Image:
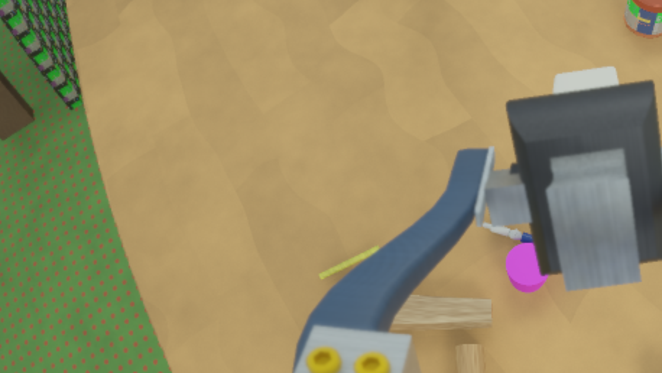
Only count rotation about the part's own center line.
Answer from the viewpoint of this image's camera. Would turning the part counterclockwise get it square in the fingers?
No
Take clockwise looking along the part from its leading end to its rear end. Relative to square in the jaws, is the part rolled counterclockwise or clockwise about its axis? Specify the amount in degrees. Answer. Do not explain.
Clockwise, 9 deg
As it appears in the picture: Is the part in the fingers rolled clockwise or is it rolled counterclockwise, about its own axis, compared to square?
Counterclockwise
